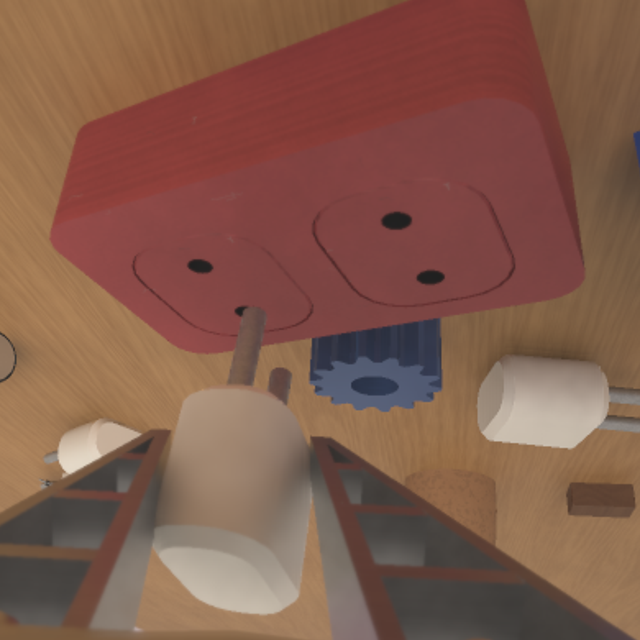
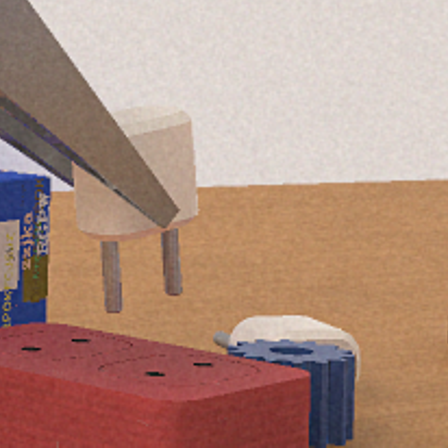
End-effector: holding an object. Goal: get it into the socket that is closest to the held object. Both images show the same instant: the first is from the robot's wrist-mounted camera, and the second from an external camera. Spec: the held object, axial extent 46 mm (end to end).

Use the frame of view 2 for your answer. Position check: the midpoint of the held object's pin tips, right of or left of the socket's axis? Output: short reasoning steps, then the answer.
Tip at (144, 302), socket at (179, 369)
Gap along the axis ≈ 14.3 mm
Pushed straight in, it lands at (142, 361)
Its miss has a component of 37.2 px left
Scale that way ≈ 4.12 px/mm
Offset = 37.2 / 4.12 = 9.0 mm
So: Left
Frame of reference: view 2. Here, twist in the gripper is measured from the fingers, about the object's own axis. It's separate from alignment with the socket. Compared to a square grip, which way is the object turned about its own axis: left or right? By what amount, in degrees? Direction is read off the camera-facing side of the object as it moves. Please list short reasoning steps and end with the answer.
Across its tip, its midline runs from (107, 313) to (180, 291)
Square in the fingers, that would run from (100, 310) to (187, 295)
So it's rolled about 18° right
So: Right, 18°
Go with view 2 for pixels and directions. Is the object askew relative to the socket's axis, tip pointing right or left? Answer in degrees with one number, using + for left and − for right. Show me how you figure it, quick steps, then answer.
Tip at (144, 302)
30 mm back along its center line: (135, 181)
If it were straight, that would be at (148, 179)
The difference has a component of 12.5 px left
At about 4.07 px/mm, that's 12.5 / 4.07 = 3.1 mm
Its tail end leans asin(3.1 / 30) = 6° that way, so its tip points right
So: -6
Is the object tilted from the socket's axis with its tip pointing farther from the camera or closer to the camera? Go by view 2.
Farther
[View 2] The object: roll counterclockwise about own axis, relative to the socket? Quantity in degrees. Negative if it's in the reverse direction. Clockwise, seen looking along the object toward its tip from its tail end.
-11
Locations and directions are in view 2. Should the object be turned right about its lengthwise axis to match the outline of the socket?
Yes
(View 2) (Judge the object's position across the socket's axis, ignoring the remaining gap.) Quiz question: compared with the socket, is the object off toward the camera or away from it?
Away from it
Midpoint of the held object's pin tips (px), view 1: (269, 343)
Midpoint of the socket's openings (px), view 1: (224, 290)
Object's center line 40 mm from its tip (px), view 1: (230, 544)
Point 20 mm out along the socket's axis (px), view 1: (212, 377)
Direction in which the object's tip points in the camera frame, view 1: [0.20, -0.78, 0.59]
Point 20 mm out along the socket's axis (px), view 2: (182, 285)
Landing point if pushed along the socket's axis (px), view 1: (275, 280)
